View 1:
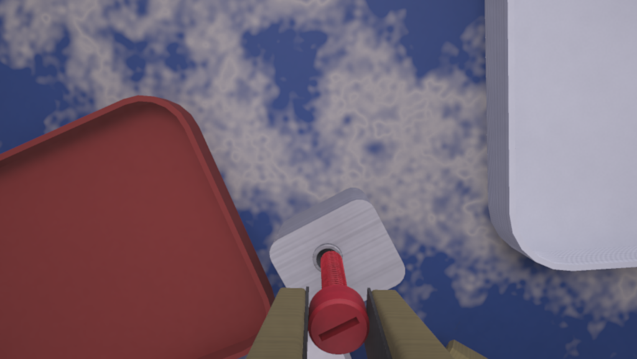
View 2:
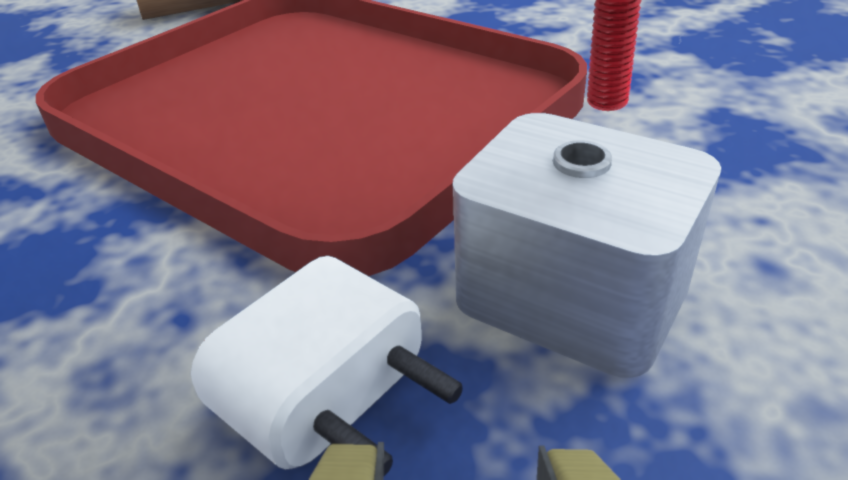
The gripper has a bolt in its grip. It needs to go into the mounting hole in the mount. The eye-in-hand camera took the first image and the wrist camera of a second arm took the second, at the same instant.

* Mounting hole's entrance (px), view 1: (327, 259)
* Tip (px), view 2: (607, 101)
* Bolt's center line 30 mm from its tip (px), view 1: (336, 307)

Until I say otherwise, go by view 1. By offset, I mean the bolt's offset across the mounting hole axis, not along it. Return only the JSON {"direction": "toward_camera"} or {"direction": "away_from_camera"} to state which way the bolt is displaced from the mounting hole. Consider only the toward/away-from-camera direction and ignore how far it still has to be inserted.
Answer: {"direction": "toward_camera"}

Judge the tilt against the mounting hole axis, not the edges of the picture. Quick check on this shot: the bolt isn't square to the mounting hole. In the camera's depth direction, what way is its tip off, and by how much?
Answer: Toward the camera, 4°
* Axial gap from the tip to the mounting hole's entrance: 0.0113 m
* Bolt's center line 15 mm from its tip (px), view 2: (614, 27)
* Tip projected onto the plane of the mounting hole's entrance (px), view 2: (600, 151)
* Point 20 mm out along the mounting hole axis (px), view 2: (593, 60)
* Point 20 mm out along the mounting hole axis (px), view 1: (327, 280)
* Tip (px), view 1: (331, 261)
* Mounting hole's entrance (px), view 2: (582, 153)
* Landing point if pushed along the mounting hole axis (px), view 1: (331, 250)

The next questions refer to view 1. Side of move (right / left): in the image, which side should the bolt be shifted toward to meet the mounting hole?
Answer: Left

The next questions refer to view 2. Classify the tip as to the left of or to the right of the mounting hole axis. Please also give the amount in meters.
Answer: Right, 0.0034 m
